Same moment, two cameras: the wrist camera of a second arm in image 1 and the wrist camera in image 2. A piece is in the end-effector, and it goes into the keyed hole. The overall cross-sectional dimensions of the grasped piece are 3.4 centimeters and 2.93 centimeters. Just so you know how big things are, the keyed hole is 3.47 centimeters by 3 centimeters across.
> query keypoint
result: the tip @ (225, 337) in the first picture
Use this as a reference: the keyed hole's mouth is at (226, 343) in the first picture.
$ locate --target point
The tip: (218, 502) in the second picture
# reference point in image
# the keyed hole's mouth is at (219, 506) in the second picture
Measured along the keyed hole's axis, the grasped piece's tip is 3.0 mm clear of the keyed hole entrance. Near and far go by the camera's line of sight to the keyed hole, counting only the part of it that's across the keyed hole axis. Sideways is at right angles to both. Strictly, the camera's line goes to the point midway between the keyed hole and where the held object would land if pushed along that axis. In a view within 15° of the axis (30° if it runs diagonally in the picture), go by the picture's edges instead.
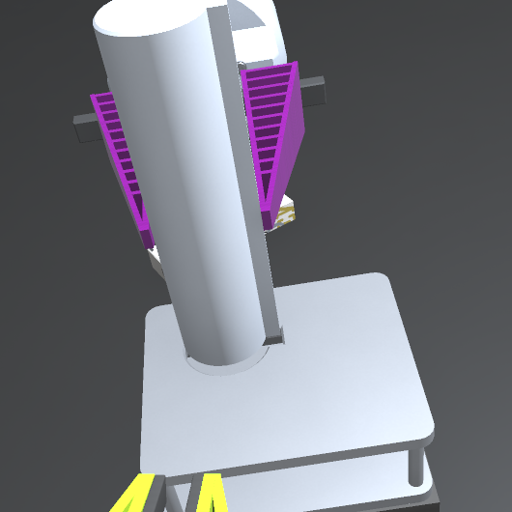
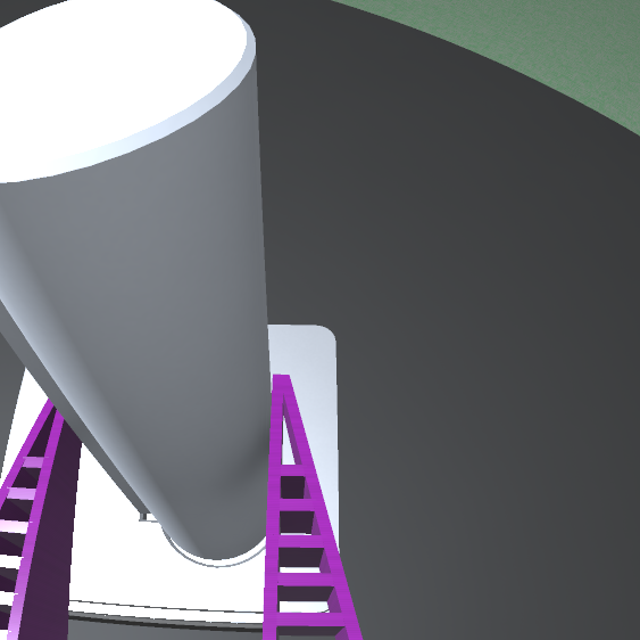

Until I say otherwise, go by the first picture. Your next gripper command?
It's lined up and straight, so slide it straight in.
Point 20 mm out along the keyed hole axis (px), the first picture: (216, 301)
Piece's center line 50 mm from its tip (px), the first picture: (198, 220)
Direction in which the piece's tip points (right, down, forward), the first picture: [0.13, 0.71, 0.70]
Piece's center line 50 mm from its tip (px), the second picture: (185, 412)
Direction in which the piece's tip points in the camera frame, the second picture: [-0.02, 0.43, 0.90]
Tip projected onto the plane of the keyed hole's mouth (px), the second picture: (219, 505)
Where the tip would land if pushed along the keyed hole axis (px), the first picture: (226, 343)
